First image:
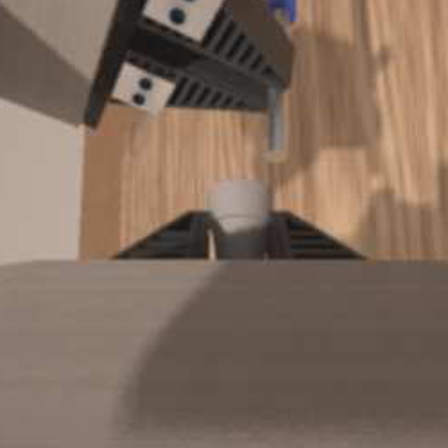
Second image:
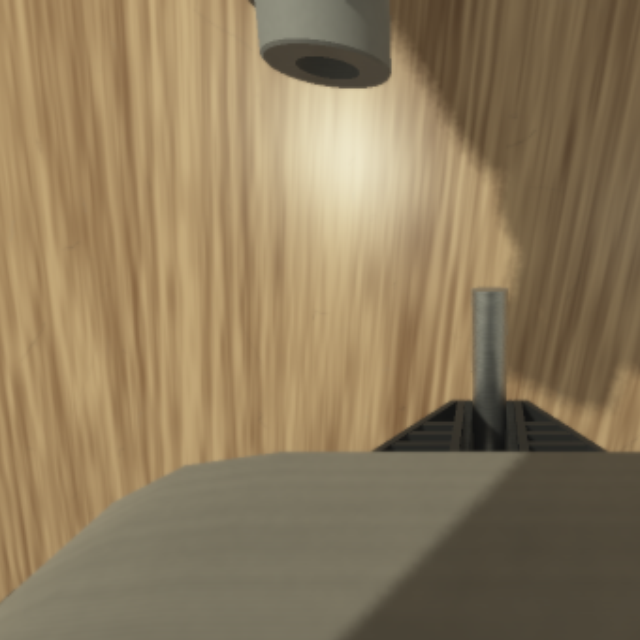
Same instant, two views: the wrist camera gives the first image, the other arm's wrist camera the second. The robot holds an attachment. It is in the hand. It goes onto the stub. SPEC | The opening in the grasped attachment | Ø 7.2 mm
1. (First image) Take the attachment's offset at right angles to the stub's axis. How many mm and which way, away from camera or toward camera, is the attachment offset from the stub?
26.7 mm toward the camera.
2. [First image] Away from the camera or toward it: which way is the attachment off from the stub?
toward
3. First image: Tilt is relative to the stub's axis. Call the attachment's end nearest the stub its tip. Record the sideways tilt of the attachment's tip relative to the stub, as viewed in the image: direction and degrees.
Left, 3°
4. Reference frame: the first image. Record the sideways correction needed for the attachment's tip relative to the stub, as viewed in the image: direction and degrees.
Right, 3°
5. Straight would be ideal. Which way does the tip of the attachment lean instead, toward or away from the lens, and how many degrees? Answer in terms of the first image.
Toward the lens, 5°
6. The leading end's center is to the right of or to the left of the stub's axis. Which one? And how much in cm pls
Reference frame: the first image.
0.89 cm left
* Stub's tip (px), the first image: (276, 156)
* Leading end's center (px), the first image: (240, 192)
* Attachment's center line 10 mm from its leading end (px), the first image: (240, 233)
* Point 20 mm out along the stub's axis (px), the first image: (274, 215)
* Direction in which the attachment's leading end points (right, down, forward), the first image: [0.00, -0.95, 0.30]
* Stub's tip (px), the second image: (489, 289)
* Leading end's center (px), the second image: (328, 68)
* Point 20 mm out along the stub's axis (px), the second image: (490, 161)
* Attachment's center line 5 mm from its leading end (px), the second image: (324, 15)
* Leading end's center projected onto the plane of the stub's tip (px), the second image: (356, 309)
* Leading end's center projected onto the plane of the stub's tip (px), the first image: (246, 94)
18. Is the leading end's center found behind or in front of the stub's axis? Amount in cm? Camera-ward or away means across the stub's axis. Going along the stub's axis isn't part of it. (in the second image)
1.83 cm in front
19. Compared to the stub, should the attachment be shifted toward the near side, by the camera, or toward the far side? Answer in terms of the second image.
Toward the far side, 18.3 mm.
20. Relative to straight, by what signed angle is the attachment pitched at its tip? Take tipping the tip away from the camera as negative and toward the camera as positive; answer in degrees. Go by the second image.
+4°
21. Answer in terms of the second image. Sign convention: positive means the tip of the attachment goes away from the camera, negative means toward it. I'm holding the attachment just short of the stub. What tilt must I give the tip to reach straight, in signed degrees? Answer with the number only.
4
